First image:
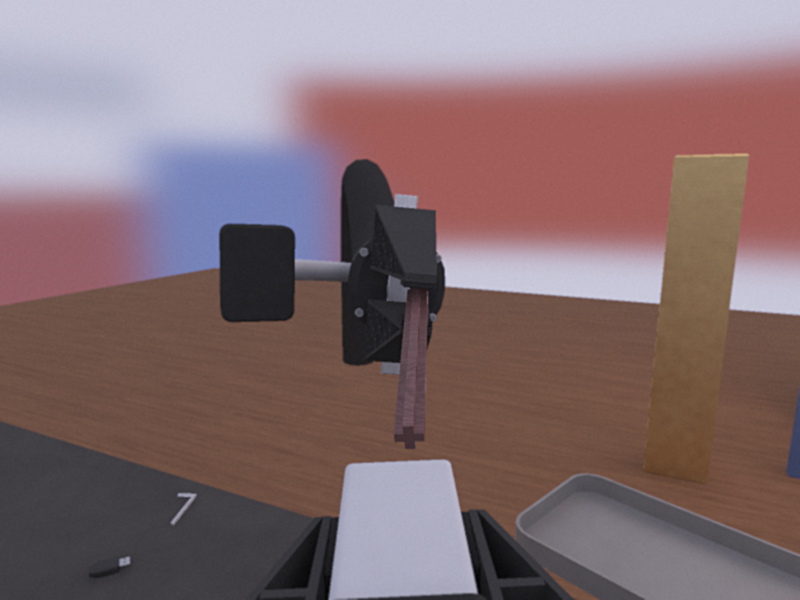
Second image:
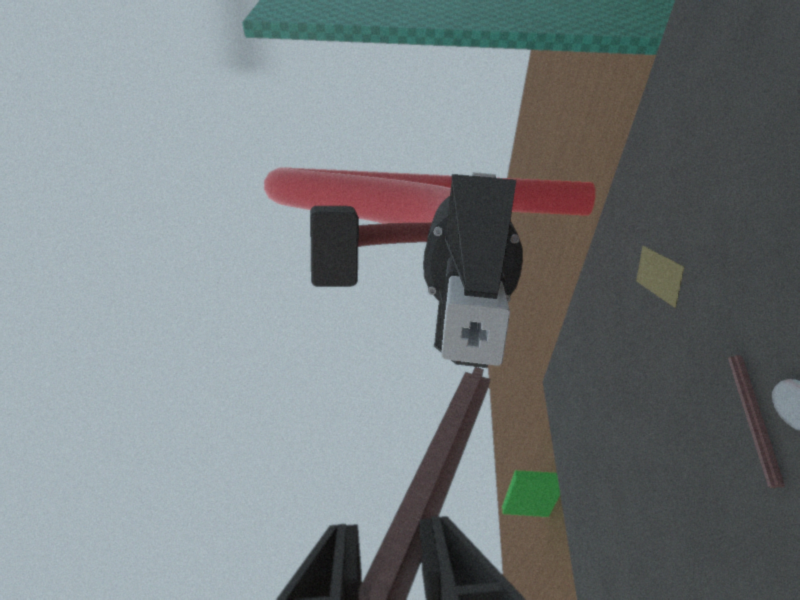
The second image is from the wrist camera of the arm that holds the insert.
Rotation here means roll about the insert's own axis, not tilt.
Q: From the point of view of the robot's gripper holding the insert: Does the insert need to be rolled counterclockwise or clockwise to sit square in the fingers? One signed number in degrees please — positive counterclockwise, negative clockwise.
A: 9
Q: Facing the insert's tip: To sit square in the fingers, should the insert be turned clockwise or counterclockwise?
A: clockwise
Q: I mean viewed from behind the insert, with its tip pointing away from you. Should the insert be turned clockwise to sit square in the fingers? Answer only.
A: no
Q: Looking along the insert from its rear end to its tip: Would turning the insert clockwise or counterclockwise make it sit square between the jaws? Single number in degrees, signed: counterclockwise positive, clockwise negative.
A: 9
